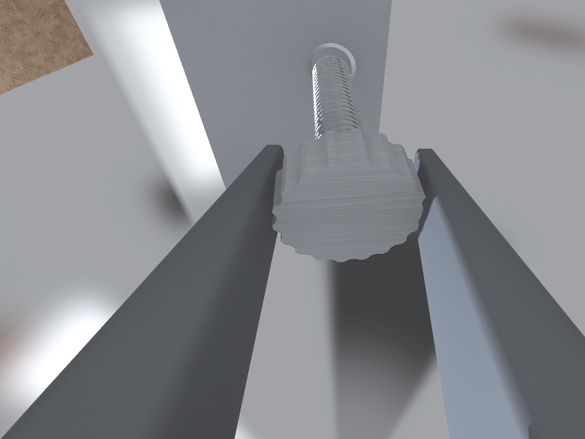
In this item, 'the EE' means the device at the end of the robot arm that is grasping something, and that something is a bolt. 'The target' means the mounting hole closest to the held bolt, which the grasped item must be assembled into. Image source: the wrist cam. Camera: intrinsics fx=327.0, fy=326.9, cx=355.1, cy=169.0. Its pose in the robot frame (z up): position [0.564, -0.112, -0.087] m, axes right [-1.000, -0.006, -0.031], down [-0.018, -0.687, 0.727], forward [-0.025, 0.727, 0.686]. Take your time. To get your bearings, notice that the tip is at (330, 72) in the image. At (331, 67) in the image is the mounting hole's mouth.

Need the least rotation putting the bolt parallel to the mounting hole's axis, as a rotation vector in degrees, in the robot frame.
[0, 0, 6]

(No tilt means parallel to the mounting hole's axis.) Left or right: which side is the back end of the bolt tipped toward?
Right

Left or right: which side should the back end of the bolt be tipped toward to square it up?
Left

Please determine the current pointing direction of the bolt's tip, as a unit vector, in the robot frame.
[0.11, 0.99, 0.01]

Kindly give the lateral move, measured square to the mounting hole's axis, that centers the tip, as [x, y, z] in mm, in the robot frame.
[-0.1, 0.0, -0.2]

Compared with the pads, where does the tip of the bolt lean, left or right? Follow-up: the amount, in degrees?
Left, 7 degrees

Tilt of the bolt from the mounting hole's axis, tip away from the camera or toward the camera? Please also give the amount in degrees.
Away, 1 degree

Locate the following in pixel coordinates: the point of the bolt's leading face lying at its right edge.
(347, 73)

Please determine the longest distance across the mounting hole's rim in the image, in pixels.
40 px

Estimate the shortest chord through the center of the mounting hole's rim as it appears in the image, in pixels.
37 px

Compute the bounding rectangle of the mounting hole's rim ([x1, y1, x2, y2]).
[311, 47, 351, 84]

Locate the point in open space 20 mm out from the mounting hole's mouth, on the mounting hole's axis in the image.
(329, 90)

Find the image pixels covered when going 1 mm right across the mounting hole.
2.3

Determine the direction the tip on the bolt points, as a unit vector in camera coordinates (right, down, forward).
[-0.12, -0.68, 0.72]

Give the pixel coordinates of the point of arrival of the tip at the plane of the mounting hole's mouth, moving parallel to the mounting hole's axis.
(331, 67)

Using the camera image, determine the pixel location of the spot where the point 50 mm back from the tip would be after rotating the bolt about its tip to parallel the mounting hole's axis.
(322, 146)
